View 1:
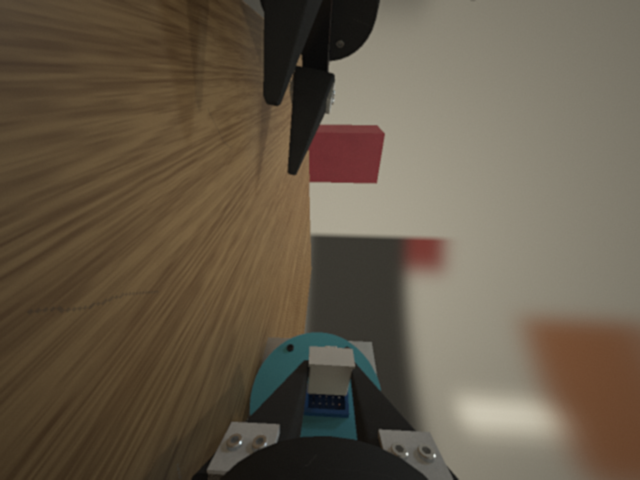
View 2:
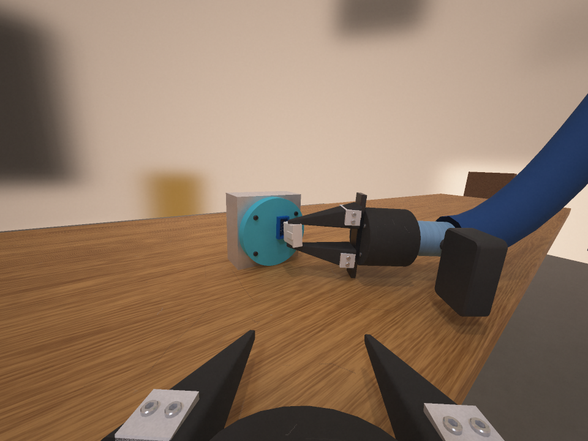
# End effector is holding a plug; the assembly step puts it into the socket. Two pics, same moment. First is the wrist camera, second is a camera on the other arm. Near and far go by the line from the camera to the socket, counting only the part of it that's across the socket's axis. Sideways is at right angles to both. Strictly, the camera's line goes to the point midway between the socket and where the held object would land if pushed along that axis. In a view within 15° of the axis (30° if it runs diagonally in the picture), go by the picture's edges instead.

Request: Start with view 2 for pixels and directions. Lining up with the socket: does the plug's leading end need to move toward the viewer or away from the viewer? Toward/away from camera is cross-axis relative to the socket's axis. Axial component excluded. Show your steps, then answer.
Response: View 2: leading end at (287, 230), socket at (283, 228)
View 1: leading end at (326, 385), socket at (326, 399)
Let g be the gap along the axis, d the offset away from view 2's camera, and s the offset downward in view 2
s ≈ 1.3 mm
In view 2 it looks 5.9 mm out along the axis: 0.58 g + 0.81 d = 5.9
In view 1 it looks 7.0 mm out along the axis: 0.36 g - 0.84 d + 0.4 s = 7.0
Solving: g = 13.1 mm, d = -2.1 mm
Answer: Away
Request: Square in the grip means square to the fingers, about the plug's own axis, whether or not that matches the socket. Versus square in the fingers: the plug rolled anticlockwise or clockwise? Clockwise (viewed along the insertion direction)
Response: Anticlockwise
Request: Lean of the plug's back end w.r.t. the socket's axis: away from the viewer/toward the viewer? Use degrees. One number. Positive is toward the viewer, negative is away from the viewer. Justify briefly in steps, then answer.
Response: If it were straight, the plug would be seen about 37° from end-on
It's seen about 27° from end-on
Its back end leans 37 - 27 = 10° toward the viewer, so its leading end points away from the viewer
Answer: 10
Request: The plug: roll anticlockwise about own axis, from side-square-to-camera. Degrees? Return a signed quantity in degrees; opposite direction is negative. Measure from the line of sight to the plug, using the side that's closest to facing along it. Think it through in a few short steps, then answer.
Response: Across its leading end, its midline runs from (287, 221) to (288, 240)
Square to the camera, that would run from (292, 222) to (283, 239)
So it's rolled about 32° anticlockwise
Answer: 32
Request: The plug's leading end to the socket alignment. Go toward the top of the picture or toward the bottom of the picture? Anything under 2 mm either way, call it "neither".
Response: neither
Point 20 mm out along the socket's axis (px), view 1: (327, 384)
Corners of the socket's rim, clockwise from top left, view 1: (308, 388), (344, 390), (345, 410), (306, 408)
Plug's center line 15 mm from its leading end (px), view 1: (329, 369)
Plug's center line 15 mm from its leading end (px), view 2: (293, 233)
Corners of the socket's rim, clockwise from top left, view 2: (280, 219), (287, 218), (287, 236), (279, 237)
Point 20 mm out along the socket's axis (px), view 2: (292, 232)
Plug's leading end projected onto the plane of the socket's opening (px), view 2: (282, 228)
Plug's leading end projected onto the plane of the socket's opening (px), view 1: (326, 394)
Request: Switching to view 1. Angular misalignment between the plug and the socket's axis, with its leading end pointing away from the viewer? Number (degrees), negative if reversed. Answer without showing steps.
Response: -9
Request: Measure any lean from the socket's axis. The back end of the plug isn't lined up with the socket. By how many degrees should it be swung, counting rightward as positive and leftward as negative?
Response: -4°
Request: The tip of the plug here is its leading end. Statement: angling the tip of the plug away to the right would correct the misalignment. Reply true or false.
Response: true
